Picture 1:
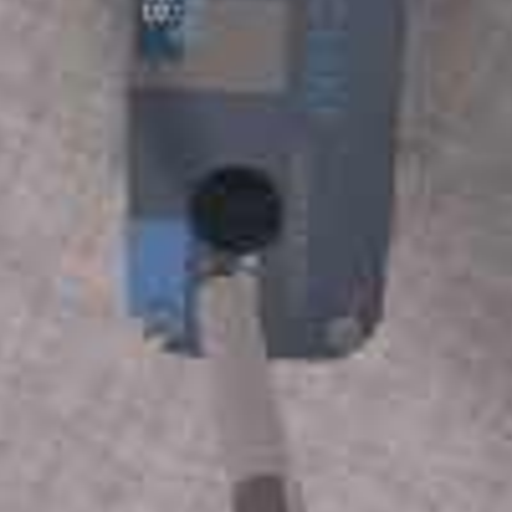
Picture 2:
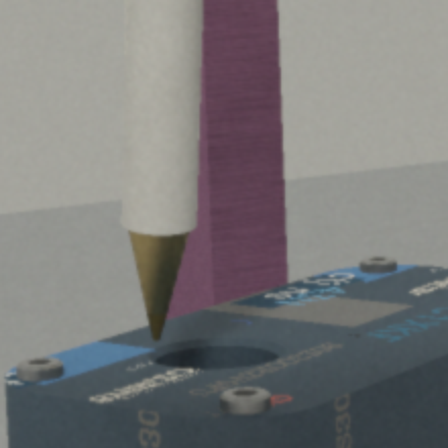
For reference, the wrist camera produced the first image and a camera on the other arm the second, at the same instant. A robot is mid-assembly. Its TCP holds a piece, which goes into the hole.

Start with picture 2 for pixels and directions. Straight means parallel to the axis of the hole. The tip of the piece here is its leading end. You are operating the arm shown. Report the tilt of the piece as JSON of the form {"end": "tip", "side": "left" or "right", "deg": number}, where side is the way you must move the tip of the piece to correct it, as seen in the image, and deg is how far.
{"end": "tip", "side": "right", "deg": 4}

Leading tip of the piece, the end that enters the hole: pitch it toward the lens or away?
Toward the lens

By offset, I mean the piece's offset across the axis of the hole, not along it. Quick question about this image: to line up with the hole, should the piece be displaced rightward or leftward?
It should be displaced rightward.

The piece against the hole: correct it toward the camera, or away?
away

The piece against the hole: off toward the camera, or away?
toward the camera
